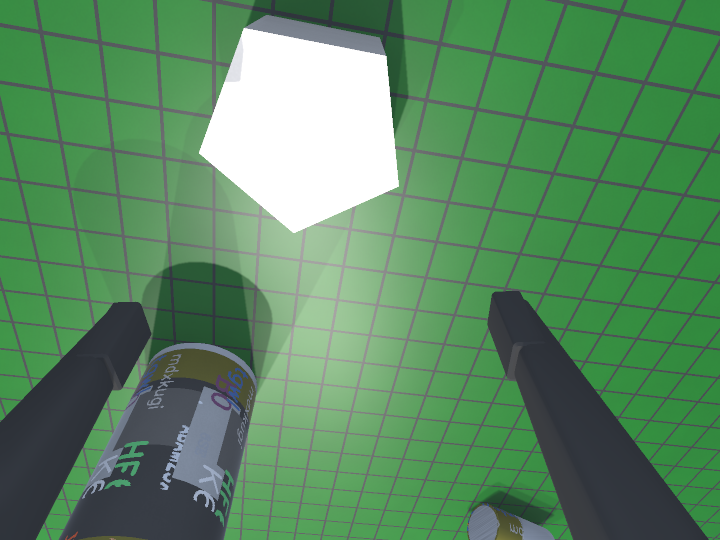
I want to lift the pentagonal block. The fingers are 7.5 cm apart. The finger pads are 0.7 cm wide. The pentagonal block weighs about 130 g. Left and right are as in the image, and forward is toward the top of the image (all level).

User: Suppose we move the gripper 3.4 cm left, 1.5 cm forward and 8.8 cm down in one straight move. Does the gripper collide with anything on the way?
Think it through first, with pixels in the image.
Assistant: Path of the gripper's tip: (317, 313) to (236, 128)
Height above the table: 12.0 cm to 3.3 cm
After 8.3 cm, a finger hits the pentagonal block at (369, 126).
Answer: Yes.

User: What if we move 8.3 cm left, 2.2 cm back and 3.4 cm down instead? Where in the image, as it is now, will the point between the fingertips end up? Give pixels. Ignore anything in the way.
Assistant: (57, 300)

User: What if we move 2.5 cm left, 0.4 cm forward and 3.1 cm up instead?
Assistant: (148, 413)
